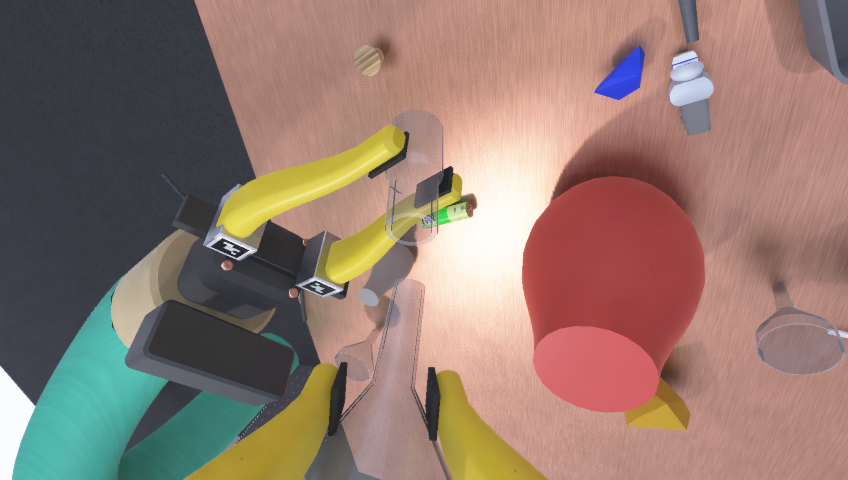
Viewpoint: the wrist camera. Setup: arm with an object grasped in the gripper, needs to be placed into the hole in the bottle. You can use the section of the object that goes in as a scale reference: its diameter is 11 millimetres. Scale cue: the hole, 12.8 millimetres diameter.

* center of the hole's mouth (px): (411, 229)
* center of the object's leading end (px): (409, 285)
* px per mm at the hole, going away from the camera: 2.0
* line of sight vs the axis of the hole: 52°
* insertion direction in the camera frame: [0.02, -0.80, 0.60]
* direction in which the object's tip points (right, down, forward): [0.14, -0.87, 0.47]
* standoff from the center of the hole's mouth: 2.14 cm
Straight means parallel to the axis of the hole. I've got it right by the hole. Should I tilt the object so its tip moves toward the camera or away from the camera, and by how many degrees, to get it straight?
Tip away from the camera, 9°
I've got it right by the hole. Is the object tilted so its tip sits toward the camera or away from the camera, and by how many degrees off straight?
Tip toward the camera, 9°
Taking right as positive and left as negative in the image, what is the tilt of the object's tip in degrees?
6°
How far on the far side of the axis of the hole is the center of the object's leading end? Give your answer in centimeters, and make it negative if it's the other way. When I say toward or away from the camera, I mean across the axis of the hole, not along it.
-0.22
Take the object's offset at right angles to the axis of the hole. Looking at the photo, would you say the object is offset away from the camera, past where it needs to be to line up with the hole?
No
